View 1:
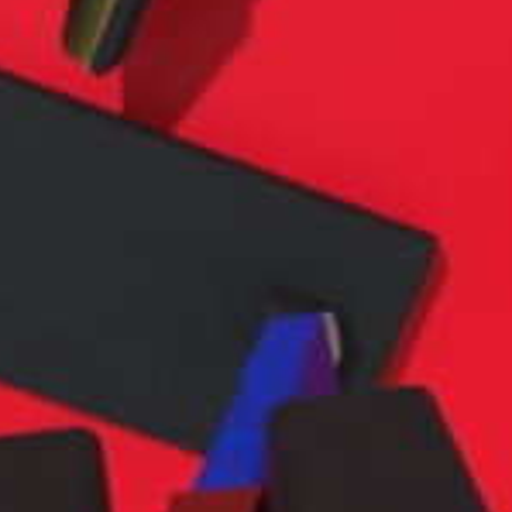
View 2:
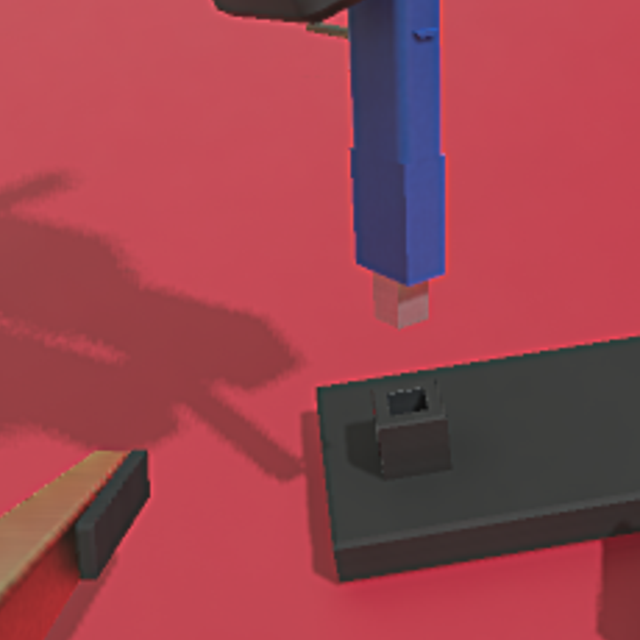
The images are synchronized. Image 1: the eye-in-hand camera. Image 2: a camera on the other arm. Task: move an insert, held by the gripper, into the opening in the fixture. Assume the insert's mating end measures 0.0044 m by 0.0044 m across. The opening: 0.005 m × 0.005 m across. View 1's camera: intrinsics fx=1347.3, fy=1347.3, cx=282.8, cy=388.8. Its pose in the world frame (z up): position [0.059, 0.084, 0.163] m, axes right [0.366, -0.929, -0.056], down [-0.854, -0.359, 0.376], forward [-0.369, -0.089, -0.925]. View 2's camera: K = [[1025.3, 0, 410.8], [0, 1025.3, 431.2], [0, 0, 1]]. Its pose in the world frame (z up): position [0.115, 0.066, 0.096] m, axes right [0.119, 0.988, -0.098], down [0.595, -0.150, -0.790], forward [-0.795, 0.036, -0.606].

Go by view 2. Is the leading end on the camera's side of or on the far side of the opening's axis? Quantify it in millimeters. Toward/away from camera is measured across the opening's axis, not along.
camera's side, 9.7 mm
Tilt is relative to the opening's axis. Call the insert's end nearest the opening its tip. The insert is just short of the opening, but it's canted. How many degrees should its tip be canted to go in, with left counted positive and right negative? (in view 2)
-5°
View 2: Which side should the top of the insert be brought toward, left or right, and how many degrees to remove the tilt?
Left, 5°
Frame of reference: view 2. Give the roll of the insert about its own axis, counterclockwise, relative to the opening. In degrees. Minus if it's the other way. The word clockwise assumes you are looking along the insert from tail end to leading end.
32
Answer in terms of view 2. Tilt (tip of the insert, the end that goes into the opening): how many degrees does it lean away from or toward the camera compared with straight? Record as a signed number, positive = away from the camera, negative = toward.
-7°
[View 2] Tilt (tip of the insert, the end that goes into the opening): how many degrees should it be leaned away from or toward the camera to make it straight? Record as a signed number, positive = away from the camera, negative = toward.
7°
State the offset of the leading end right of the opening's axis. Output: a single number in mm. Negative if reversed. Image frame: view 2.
0.5
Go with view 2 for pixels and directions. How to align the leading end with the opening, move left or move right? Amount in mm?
left, 0.5 mm
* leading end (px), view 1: [315, 333]
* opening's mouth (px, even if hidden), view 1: [290, 353]
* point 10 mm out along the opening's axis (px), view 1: [285, 385]
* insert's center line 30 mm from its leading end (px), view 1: [254, 484]
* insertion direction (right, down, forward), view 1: [0.06, -0.38, 0.93]
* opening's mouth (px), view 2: [407, 401]
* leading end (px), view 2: [401, 318]
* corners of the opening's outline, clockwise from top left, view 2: [386, 393], [423, 387], [428, 409], [390, 415]
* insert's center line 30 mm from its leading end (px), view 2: [393, 40]
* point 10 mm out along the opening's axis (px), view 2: [399, 337]
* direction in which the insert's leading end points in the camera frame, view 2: [0.02, 0.87, 0.50]
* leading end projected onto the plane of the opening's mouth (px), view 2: [416, 446]
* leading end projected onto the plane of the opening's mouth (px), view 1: [321, 278]
